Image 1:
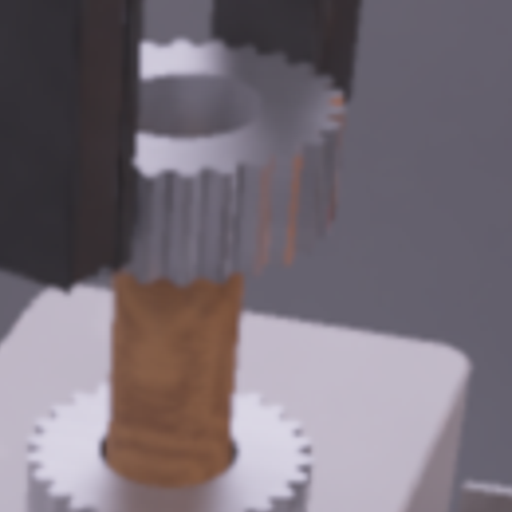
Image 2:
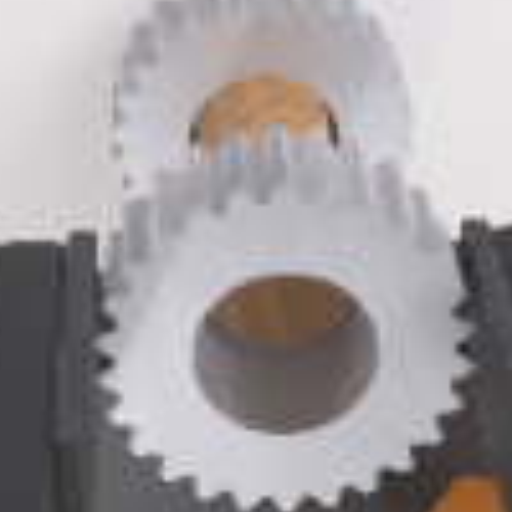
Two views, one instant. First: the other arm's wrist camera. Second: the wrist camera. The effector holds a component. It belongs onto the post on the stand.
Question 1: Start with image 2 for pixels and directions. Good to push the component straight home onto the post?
Yes. It's lined up and straight, so slide it straight on.
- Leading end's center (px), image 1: (178, 211)
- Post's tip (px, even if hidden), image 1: (181, 223)
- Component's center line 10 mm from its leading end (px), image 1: (183, 116)
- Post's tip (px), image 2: (280, 279)
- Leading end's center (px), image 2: (278, 284)
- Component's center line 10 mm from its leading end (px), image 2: (284, 347)
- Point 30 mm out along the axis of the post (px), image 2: (306, 491)
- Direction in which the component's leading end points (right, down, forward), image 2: [-0.04, -0.42, 0.90]
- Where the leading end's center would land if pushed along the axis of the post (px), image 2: (277, 277)
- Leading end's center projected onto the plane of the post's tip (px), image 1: (178, 223)
